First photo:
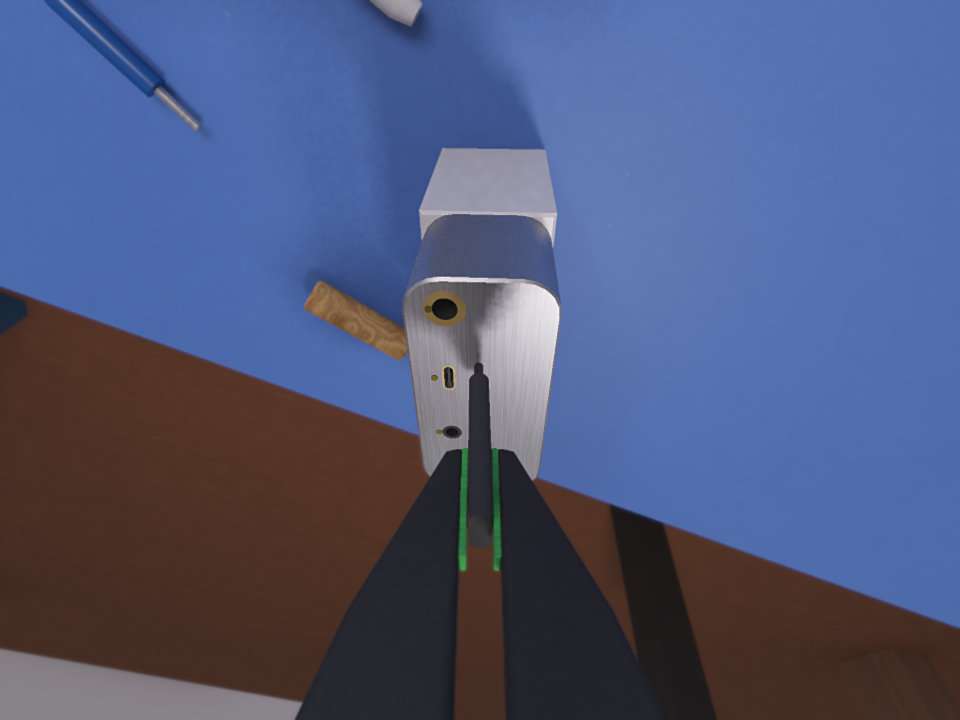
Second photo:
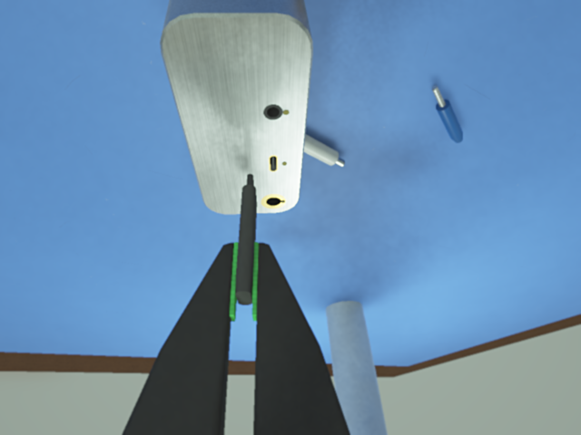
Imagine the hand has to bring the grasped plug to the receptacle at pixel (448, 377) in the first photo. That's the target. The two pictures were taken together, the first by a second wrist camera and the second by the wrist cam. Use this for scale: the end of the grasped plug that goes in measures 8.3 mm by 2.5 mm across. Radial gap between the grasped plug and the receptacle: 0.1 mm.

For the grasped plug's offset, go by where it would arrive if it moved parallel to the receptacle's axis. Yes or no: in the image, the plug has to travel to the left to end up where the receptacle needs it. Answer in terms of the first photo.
Yes
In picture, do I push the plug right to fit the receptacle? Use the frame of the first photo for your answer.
No
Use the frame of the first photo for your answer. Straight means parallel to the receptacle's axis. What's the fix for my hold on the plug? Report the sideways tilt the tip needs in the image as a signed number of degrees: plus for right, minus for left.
3.4°
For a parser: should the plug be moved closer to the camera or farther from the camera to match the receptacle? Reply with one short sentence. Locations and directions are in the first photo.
It should be moved farther from the camera.
